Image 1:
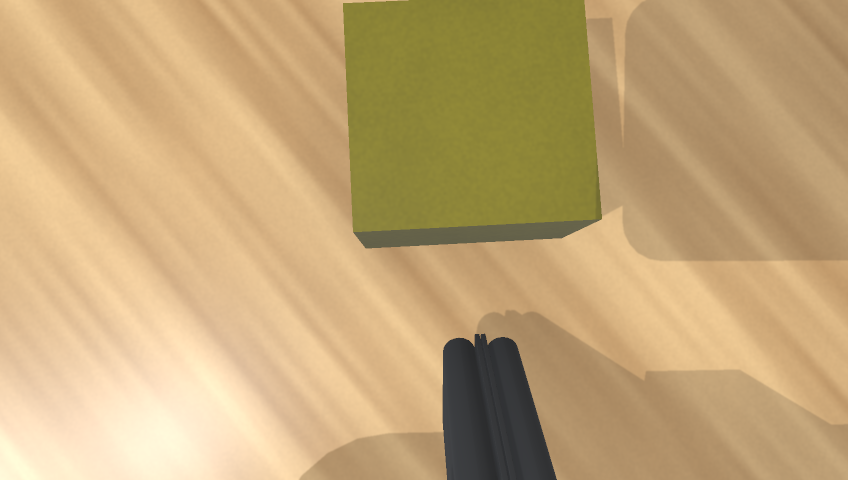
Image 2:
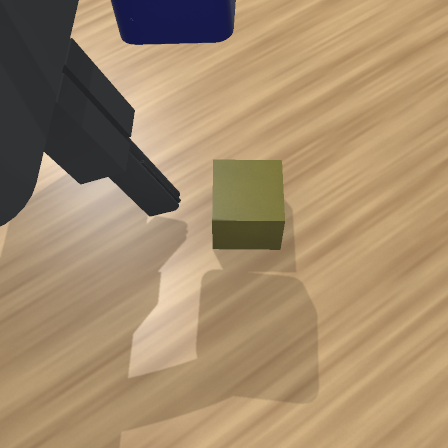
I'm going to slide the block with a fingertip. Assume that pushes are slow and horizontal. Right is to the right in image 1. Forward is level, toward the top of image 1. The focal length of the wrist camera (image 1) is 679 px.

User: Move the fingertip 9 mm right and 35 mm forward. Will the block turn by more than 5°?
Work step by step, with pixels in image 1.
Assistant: The push goes from (478, 382) to (534, 161).
In image 1, it goes mostly up.
The center of mass is at (463, 133).
The push's line passes right of the center of mass.
Pushing up, right of the center of mass, turns it counterclockwise.
Answer: Yes.
